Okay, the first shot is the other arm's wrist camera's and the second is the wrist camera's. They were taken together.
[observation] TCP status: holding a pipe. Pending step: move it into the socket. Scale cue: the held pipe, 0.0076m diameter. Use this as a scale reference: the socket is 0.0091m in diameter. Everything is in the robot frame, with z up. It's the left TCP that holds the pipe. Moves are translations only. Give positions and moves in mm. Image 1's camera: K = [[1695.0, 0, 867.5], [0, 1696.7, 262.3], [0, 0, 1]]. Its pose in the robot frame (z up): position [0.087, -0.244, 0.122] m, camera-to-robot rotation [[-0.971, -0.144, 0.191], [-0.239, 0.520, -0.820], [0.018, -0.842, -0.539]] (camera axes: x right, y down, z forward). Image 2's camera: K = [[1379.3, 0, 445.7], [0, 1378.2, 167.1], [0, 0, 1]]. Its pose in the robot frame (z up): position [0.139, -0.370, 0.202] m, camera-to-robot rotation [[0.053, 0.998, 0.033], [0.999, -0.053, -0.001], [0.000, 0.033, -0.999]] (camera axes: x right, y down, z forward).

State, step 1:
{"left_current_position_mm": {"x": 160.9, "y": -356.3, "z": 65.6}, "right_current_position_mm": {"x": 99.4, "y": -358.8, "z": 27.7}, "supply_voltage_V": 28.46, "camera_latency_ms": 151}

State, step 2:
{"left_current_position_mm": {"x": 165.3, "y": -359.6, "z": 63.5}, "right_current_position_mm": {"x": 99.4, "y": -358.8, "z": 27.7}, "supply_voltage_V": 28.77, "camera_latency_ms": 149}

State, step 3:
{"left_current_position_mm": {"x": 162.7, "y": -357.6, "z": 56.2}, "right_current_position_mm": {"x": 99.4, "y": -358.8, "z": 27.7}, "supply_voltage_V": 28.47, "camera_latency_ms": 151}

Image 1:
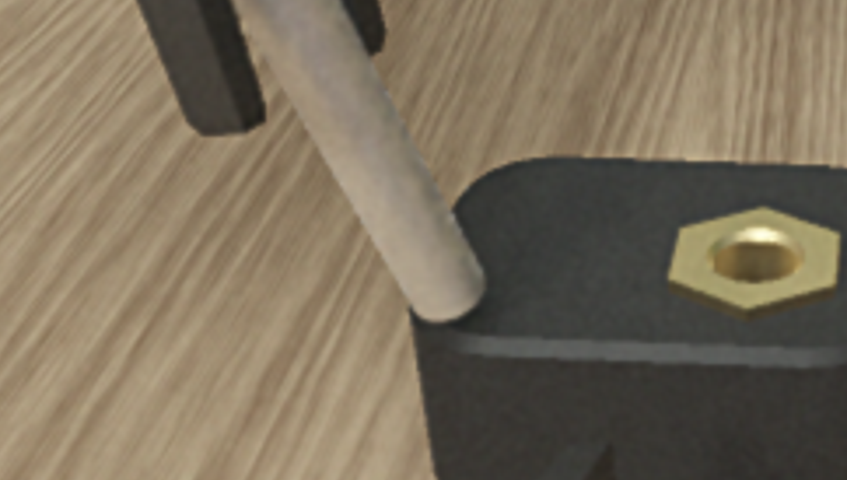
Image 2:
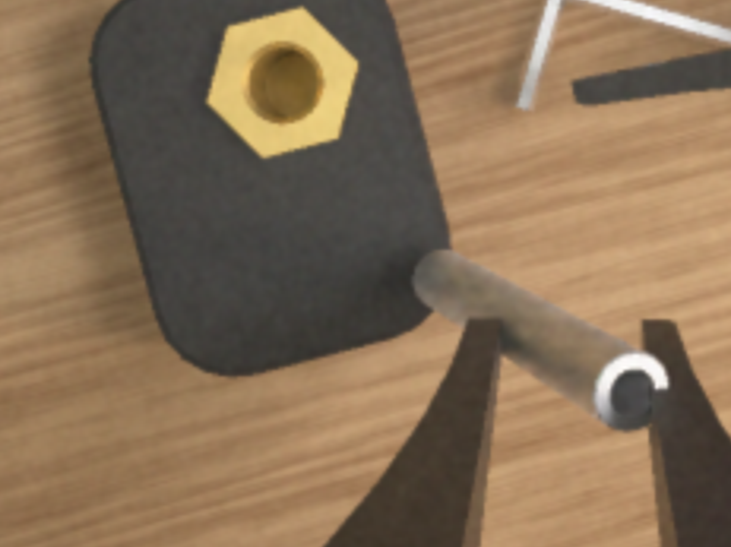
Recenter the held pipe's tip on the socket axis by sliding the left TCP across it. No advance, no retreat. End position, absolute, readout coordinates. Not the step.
{"x": 136.7, "y": -376.7, "z": 56.2}
